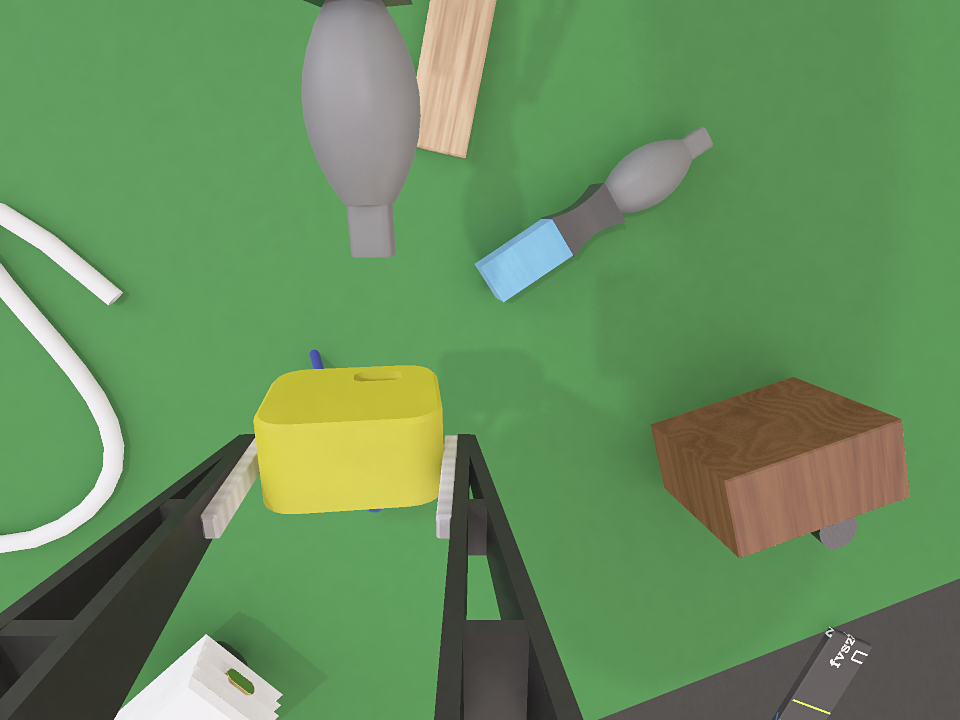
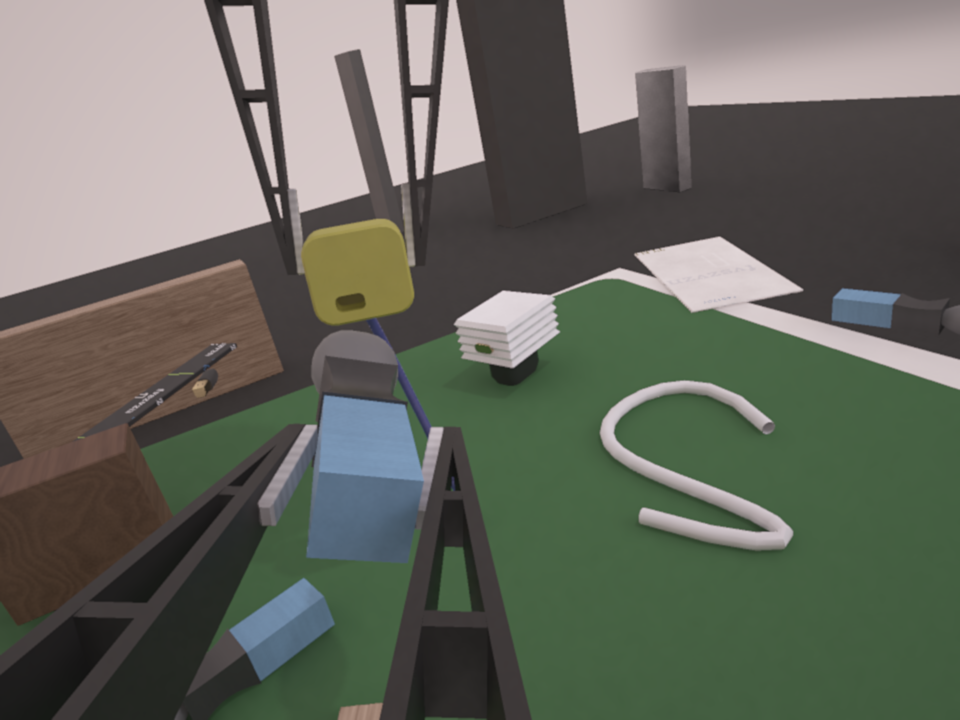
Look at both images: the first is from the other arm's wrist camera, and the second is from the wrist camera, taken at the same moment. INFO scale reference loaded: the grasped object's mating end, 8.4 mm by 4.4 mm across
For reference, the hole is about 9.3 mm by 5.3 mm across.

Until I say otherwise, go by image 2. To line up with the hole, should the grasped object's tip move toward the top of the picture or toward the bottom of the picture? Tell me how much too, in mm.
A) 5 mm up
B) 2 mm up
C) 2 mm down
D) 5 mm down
A
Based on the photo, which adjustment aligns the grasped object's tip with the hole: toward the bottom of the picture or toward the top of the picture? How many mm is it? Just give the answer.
5 mm up
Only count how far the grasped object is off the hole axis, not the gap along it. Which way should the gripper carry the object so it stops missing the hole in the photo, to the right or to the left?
It should carry it to the left.
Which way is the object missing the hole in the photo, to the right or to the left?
It's missing it to the right.
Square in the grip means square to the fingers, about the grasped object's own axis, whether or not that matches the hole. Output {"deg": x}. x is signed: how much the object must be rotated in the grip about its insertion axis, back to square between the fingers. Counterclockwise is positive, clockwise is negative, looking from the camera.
{"deg": 11}
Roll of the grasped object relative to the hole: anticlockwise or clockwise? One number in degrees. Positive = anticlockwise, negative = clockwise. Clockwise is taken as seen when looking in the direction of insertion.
-21
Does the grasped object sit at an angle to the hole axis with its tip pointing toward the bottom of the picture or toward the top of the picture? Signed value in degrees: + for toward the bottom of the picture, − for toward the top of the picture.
0
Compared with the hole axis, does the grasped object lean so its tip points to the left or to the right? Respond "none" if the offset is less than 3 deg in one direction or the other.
none
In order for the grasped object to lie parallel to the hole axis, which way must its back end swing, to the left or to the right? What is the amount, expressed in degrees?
1 deg left
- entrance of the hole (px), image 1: [377, 376]
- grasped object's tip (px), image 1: [373, 255]
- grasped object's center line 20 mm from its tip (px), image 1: [364, 146]
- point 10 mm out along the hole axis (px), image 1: [374, 326]
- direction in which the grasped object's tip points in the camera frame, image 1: [0.03, 0.95, 0.32]
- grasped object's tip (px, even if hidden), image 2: [353, 339]
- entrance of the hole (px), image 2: [350, 302]
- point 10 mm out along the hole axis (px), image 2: [350, 310]
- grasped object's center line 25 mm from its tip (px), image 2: [355, 366]
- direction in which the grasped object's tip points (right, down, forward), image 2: [-0.20, -0.30, 0.93]
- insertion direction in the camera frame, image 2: [-0.18, -0.31, 0.93]
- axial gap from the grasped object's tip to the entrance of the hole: 23 mm
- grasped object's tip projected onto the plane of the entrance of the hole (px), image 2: [353, 319]
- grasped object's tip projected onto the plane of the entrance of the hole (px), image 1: [380, 366]
